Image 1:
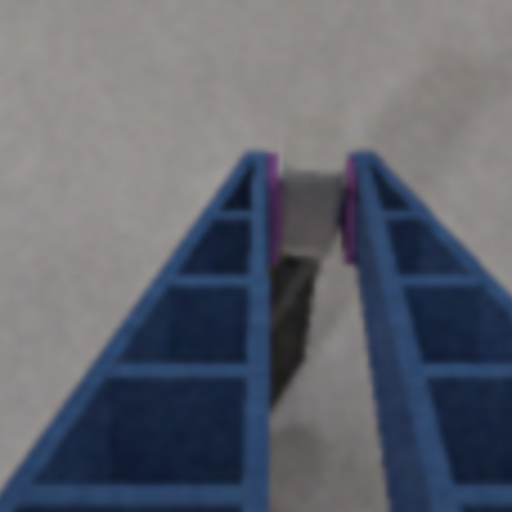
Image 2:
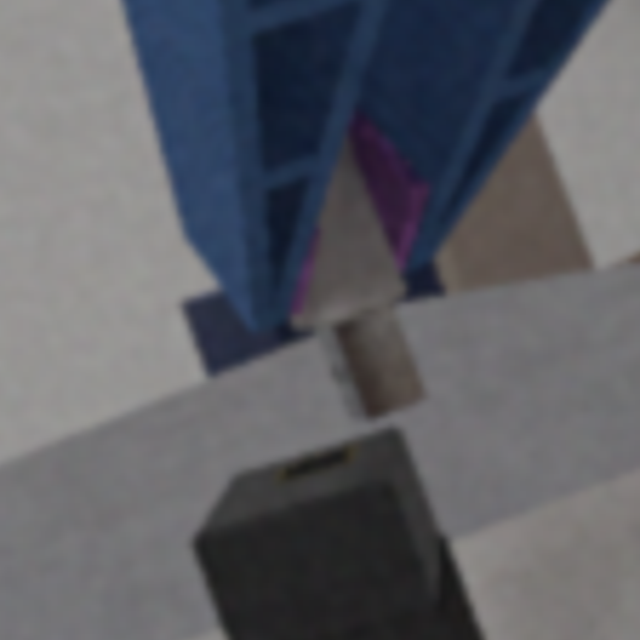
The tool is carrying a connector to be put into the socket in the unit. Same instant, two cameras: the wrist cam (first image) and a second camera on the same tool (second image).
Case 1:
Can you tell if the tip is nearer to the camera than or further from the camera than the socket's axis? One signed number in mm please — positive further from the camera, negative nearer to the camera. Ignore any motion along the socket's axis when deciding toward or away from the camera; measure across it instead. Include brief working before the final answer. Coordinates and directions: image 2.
Image 2: tip at [386, 409], socket at [316, 464]
Image 1: tip at [304, 255], socket at [255, 256]
Let g be the gap along the axis, d the offset away from image 2's camera, and s the offset to the right in image 2
s ≈ 9.8 mm
In image 2 it looks 3.3 mm out along the axis: 0.98 g + 0.19 d - 0.01 s = 3.3
In image 1 it looks 0.3 mm out along the axis: 0.42 g + 0.83 d - 0.38 s = 0.3
Solving: g = 2.8 mm, d = 3.4 mm
Answer: +3.4

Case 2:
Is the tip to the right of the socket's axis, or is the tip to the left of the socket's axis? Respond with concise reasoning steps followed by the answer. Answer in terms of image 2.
Tip at [386, 409], socket at [316, 464]
Gap along the axis ≈ 2.8 mm
Pushed straight in, it lands at [395, 432]
Its miss has a component of 85.2 px to the right
Scale that way ≈ 8.7 px/mm
Offset = 85.2 / 8.7 = 9.8 mm
Answer: Right

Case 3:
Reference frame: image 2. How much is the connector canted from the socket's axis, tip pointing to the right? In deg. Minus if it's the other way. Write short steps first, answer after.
Tip at [386, 409]
20 mm back along its center line: [326, 249]
If it were straight, that would be at [326, 249]
The difference has a component of 0.3 px to the left
At about 8.63 px/mm, that's 0.3 / 8.63 = 0.0 mm
Its back end leans asin(0.0 / 20) = 0° that way
Answer: 0

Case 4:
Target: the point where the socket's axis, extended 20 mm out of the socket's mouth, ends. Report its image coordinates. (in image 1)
[256, 213]

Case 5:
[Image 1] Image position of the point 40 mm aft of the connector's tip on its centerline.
[314, 161]

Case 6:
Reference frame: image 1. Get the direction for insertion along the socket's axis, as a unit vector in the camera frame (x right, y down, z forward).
[-0.02, 0.58, 0.82]

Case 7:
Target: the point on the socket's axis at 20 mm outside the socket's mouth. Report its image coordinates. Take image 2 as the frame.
[255, 302]

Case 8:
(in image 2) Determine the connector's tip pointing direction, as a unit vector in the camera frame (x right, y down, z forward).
[0.34, 0.94, -0.04]

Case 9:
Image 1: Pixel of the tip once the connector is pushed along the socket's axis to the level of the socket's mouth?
[303, 261]
